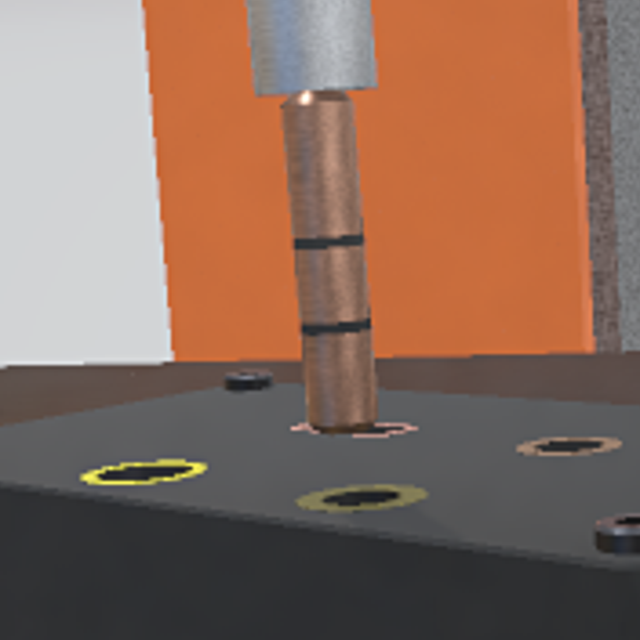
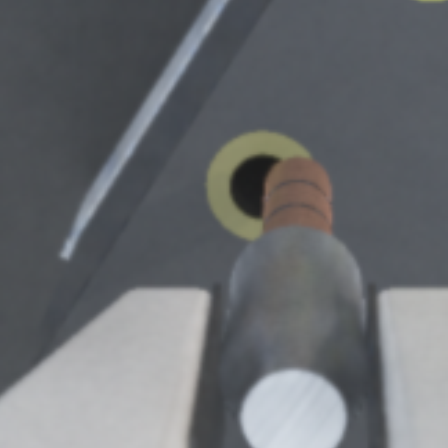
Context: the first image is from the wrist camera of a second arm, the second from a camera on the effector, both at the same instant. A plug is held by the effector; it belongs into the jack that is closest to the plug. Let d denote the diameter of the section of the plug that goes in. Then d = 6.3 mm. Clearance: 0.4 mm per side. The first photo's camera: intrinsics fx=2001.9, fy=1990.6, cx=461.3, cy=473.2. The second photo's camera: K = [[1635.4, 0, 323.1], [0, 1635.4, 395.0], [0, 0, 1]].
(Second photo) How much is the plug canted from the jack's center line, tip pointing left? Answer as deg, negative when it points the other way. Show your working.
Tip at (297, 185)
50 mm back along its center line: (294, 384)
If it were straight, that would be at (287, 394)
The difference has a component of 5.7 px right
At about 14.12 px/mm, that's 5.7 / 14.12 = 0.4 mm
Its tail end leans asin(0.4 / 50) = 0° that way
Final answer: 0
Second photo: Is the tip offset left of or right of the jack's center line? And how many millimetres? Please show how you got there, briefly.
Tip at (297, 185), jack at (263, 187)
Gap along the axis ≈ 5.5 mm
Pushed straight in, it lands at (298, 169)
Its miss has a component of 33.5 px right
Scale that way ≈ 9.81 px/mm
Offset = 33.5 / 9.81 = 3.4 mm
Final answer: right, 3.4 mm
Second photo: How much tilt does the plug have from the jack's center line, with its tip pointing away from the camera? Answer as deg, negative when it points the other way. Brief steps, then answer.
Tip at (297, 185)
50 mm back along its center line: (294, 384)
If it were straight, that would be at (287, 394)
The difference has a component of 10.5 px toward the camera
At about 12.88 px/mm, that's 10.5 / 12.88 = 0.8 mm
Its tail end leans asin(0.8 / 50) = 1° that way, so its tip points away from the camera
Final answer: 1
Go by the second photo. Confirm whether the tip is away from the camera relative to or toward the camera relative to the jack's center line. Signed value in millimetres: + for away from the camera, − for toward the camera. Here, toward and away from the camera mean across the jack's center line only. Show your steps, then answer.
The second photo: tip at (297, 185), jack at (263, 187)
The first photo: tip at (344, 430), jack at (361, 498)
Let g be the gap along the axis, d the offset away from the second photo's camera, and s the offset to the right in the second photo
s ≈ 3.4 mm
In the second photo it looks -0.6 mm out along the axis: 0.3 g + 0.95 d - 0.03 s = -0.6
In the first photo it looks 6.2 mm out along the axis: 0.98 g - 0.05 d + 0.18 s = 6.2
Solving: g = 5.6 mm, d = -2.3 mm
Final answer: -2.3
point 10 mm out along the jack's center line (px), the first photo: (354, 386)
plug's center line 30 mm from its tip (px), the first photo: (316, 91)
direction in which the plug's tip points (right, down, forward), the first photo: [0.07, 0.98, 0.16]
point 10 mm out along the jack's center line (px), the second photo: (260, 218)
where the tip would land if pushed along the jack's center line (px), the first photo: (348, 491)
